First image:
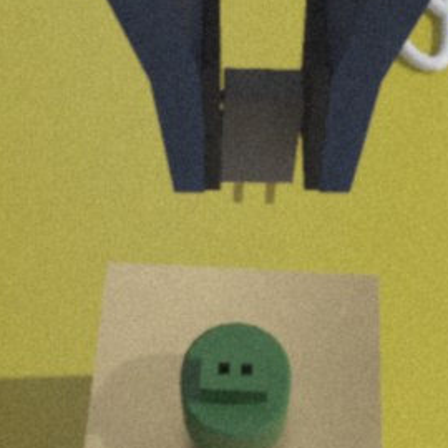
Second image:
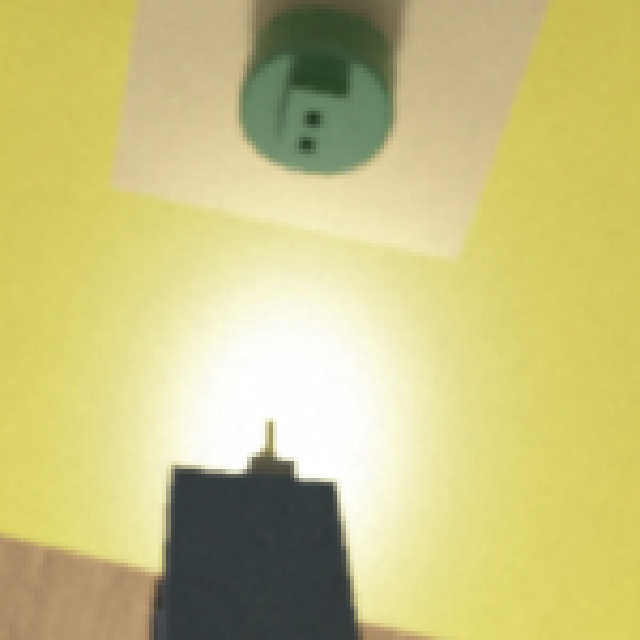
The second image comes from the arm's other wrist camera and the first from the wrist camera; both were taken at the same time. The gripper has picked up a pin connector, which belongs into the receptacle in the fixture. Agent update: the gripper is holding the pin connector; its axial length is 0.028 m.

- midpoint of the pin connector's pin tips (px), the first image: (253, 199)
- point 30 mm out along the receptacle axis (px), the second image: (298, 223)
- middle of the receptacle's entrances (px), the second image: (310, 132)
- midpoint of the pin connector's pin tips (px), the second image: (266, 435)
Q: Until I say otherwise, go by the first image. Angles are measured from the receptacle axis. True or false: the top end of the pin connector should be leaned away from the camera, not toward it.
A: False
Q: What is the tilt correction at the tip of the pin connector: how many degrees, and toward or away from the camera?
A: 5° away from the camera
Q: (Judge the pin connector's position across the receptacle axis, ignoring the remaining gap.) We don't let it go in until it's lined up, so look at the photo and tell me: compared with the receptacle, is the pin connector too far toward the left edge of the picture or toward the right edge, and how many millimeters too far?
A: Toward the right edge, 3.0 mm
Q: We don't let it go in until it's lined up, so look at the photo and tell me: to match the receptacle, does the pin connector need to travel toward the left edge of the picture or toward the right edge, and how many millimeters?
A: Toward the left edge, 3.0 mm
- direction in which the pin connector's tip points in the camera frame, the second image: [0.05, -0.62, 0.78]
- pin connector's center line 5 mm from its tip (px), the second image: (266, 464)
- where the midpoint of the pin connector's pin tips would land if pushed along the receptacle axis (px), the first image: (248, 370)
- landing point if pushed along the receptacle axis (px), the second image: (305, 146)
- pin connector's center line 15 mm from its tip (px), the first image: (258, 141)
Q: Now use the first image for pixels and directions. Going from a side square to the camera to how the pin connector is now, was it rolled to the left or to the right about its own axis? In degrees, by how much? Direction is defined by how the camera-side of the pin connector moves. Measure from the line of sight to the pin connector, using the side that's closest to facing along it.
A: 5° right
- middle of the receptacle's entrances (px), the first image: (234, 368)
